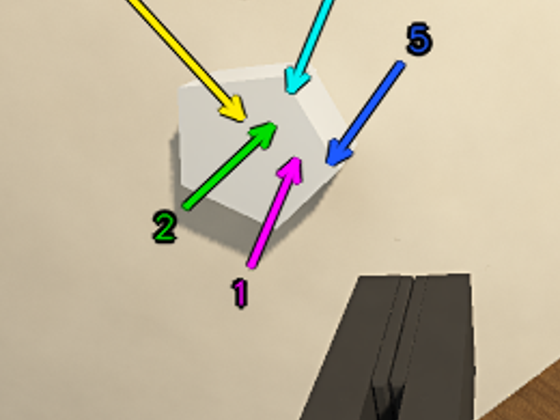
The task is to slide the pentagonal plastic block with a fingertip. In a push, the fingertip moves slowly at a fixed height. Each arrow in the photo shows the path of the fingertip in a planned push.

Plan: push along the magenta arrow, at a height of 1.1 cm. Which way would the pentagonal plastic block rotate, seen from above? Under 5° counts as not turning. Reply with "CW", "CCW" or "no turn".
CCW
